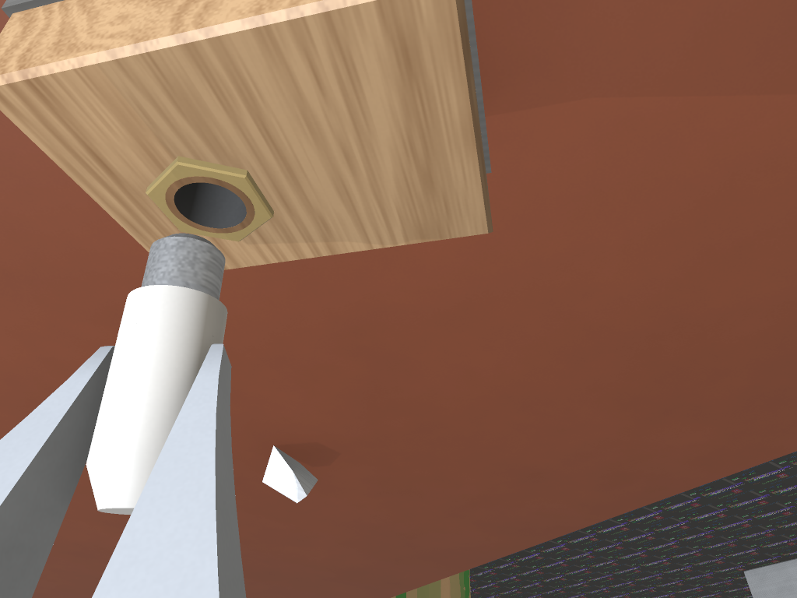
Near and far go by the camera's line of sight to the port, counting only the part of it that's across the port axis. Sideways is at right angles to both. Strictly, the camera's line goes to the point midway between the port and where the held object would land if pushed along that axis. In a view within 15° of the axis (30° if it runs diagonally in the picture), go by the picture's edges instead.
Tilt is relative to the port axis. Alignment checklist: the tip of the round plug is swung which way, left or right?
left
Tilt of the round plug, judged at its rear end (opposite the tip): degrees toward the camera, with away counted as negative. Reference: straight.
-4°
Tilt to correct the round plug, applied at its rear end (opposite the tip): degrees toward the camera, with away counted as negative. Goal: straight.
4°
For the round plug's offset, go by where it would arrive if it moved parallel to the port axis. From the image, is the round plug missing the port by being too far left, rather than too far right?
Yes
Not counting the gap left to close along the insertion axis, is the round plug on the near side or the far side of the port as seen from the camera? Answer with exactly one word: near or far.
far
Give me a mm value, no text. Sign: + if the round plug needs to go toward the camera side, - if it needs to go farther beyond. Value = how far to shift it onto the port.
2.3
